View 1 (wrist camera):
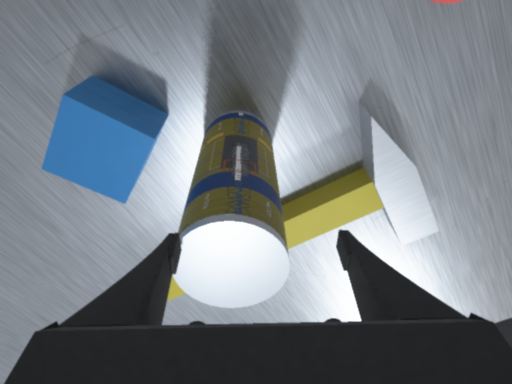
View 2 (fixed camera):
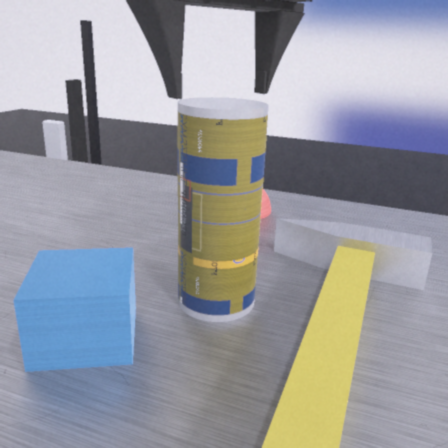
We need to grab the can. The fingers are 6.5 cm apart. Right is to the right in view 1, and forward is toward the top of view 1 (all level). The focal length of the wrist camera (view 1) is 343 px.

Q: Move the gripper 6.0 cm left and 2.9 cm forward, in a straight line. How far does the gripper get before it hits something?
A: All the way

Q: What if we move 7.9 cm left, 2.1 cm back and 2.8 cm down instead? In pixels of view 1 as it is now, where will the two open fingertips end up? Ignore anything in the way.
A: (39, 238) and (166, 236)

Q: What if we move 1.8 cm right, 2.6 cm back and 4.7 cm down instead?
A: (231, 220) and (344, 218)
